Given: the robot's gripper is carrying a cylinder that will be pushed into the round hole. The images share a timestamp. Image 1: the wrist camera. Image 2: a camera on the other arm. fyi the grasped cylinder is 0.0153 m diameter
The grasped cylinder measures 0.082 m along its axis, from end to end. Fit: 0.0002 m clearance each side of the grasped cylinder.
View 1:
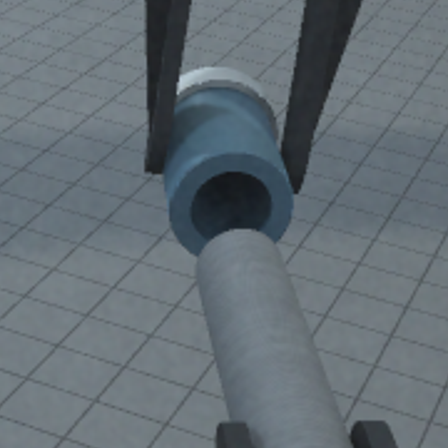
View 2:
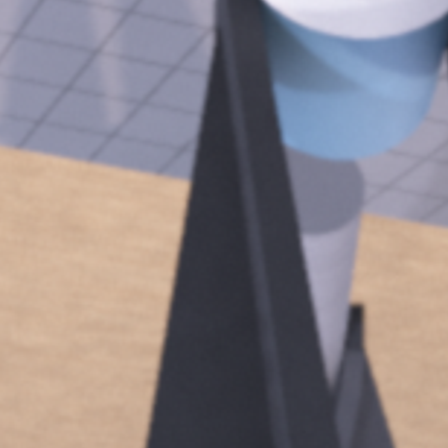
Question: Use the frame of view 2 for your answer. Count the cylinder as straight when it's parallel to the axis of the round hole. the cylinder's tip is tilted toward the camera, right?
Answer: no
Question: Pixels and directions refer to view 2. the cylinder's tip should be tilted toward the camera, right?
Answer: yes
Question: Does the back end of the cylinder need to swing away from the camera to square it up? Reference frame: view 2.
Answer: Yes
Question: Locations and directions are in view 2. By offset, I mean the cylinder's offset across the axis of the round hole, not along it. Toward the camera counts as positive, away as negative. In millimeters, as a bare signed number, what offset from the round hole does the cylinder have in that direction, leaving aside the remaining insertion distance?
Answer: 2.5
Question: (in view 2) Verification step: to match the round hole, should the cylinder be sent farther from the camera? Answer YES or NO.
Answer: YES
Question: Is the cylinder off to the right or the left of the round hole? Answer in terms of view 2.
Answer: It's off to the left.
